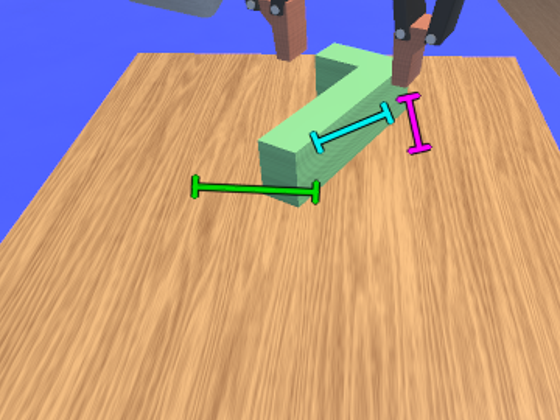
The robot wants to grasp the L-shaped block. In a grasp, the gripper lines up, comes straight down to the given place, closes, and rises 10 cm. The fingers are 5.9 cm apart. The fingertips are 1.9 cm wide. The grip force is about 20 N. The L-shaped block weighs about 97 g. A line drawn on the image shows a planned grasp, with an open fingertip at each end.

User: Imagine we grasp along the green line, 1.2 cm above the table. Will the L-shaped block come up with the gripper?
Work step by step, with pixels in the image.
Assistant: Open fingertips: (195, 186) and (315, 192)
Way in: clear.
The fingers overlap it by 2.1 cm from their tips.
They meet a corner or a slope.
That's too steep for friction to hold.
Answer: No.
